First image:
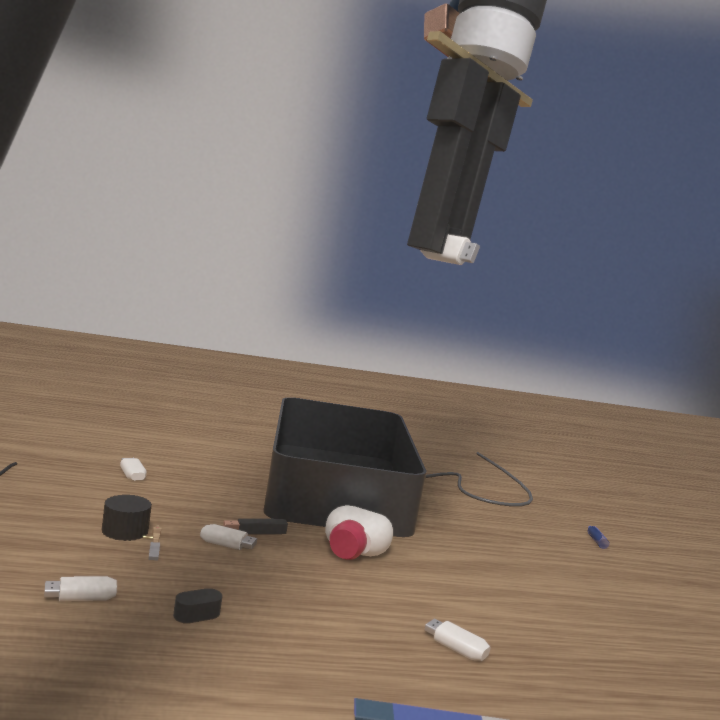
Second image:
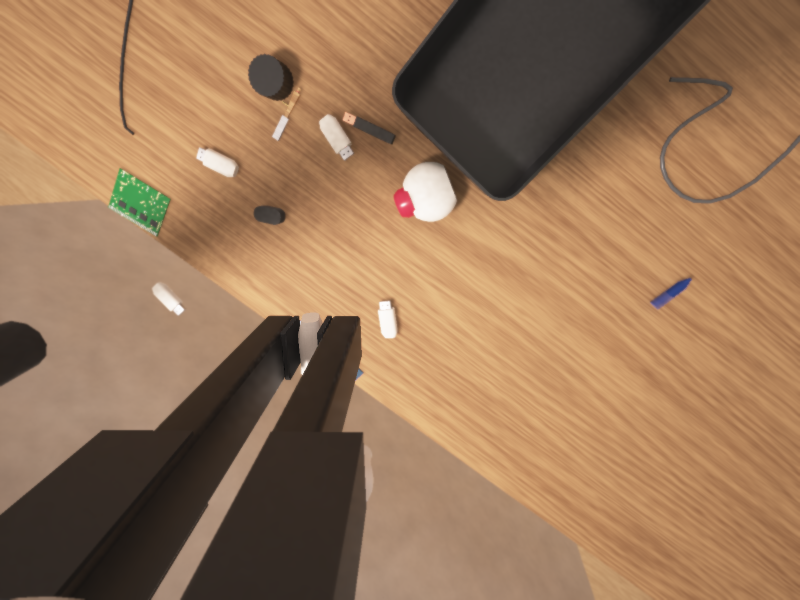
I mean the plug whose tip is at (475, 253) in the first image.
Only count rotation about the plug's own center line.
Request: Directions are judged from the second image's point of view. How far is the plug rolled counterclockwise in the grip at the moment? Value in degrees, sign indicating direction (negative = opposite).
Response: 11.0

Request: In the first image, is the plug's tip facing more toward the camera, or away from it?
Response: Toward

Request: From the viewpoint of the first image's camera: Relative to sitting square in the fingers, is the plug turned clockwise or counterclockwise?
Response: Clockwise
